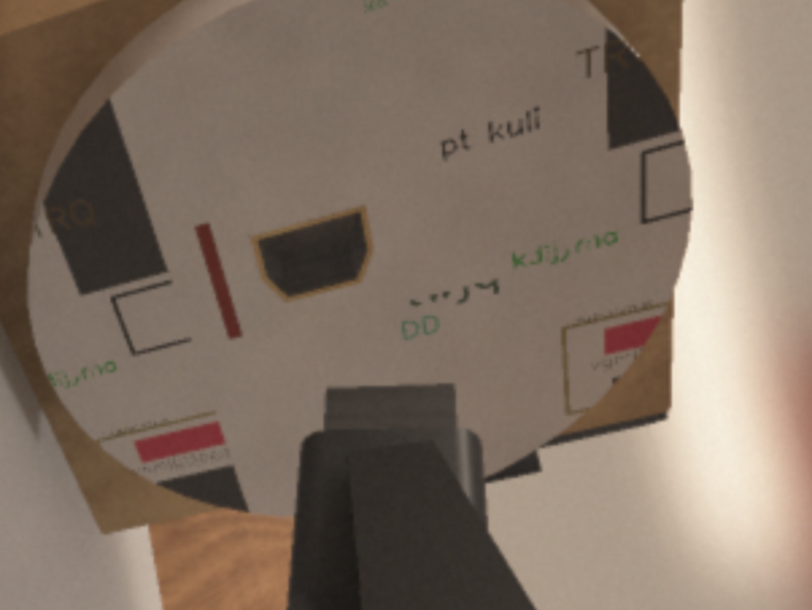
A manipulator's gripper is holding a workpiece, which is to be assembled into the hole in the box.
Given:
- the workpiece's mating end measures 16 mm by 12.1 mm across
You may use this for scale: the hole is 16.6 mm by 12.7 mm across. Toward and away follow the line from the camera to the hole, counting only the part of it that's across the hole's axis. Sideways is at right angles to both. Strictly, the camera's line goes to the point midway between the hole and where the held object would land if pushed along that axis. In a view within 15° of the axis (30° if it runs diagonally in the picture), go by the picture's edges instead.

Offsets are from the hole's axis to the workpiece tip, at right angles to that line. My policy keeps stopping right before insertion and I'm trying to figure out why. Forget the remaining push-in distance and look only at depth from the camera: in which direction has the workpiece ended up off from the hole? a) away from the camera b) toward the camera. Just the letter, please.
b
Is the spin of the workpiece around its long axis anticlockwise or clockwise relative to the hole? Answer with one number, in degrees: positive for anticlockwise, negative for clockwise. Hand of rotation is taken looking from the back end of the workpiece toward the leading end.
-7
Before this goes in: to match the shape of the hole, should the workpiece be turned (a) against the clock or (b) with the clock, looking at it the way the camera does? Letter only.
a
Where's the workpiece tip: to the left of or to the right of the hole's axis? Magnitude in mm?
Right, 4.3 mm
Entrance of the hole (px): (315, 257)
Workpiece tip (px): (390, 418)
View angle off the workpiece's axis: 42 degrees
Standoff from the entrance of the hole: 43.7 mm
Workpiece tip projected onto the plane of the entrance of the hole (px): (339, 240)
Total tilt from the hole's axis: 11 degrees
